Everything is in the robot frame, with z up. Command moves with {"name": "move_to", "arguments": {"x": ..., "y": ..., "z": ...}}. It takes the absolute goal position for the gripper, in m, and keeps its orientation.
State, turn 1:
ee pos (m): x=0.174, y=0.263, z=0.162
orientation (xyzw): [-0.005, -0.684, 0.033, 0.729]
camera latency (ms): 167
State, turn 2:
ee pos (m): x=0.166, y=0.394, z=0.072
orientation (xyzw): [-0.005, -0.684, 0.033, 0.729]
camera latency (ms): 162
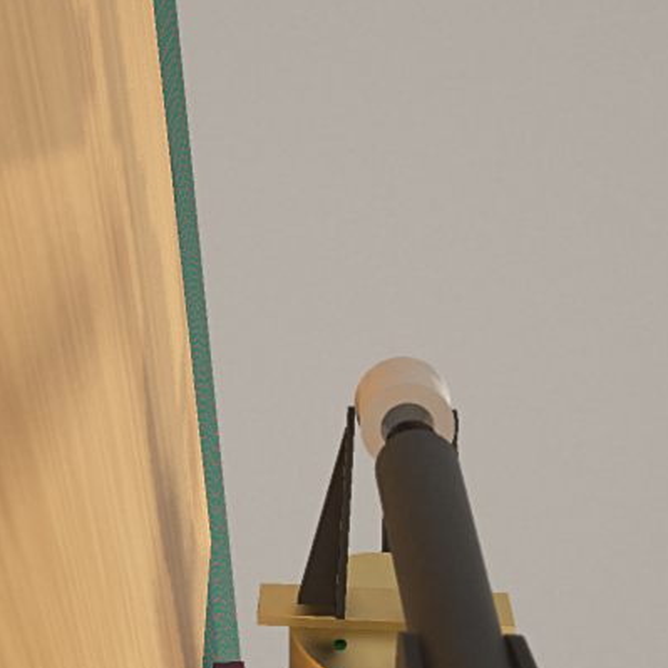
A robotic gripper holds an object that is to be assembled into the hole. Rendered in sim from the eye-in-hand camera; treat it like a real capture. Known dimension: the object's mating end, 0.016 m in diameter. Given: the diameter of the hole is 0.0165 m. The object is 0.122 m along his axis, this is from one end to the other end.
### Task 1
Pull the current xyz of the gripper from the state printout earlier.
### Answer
x=0.166, y=0.394, z=0.072

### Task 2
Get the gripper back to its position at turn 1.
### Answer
{"name": "move_to", "arguments": {"x": 0.174, "y": 0.263, "z": 0.162}}
